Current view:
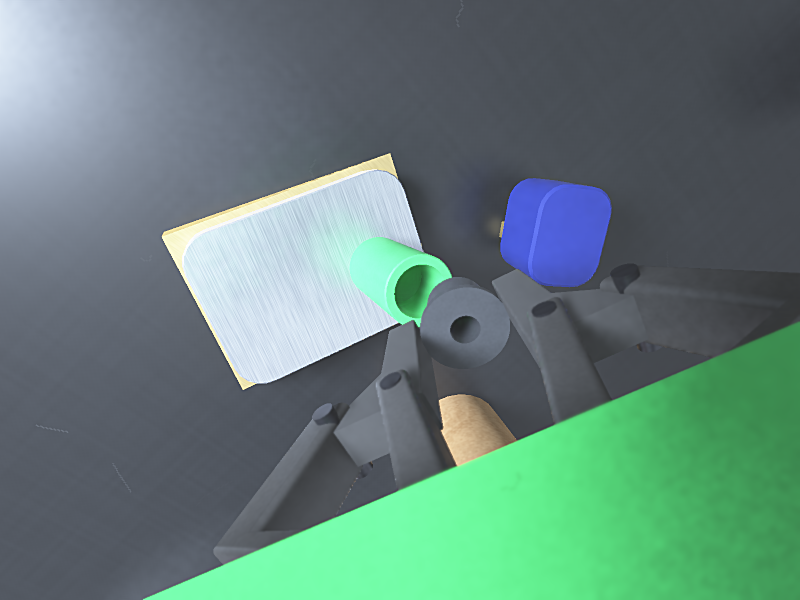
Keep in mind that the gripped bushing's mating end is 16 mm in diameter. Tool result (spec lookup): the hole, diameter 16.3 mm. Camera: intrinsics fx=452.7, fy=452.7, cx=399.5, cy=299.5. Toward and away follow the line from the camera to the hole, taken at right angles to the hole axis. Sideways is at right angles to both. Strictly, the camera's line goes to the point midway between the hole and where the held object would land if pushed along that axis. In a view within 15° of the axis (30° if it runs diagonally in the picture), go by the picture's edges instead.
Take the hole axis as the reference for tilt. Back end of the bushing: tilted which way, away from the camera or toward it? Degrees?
Toward the camera, 13.6°
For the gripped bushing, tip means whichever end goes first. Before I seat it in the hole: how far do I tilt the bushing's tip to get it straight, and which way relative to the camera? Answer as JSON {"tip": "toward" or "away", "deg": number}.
{"tip": "toward", "deg": 13.6}
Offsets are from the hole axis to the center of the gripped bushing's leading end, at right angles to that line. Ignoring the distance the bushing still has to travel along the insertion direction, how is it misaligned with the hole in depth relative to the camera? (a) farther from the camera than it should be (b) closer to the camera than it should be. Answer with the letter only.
a
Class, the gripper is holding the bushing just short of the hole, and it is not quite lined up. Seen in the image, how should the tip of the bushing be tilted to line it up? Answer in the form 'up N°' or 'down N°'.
down 15.3°
